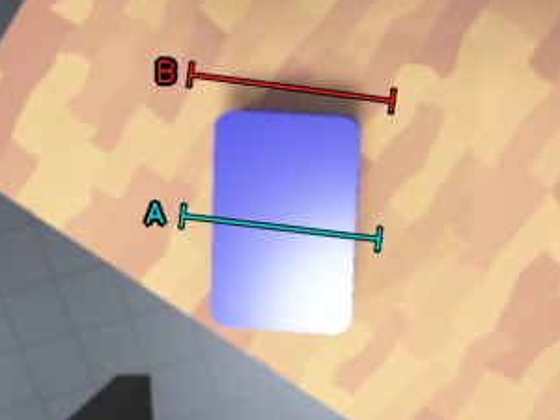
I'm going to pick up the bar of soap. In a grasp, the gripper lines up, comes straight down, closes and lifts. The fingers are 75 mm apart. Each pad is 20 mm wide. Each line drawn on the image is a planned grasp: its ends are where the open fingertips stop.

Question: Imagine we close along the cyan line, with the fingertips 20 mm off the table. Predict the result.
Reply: It's held firmly, and lifts cleanly.
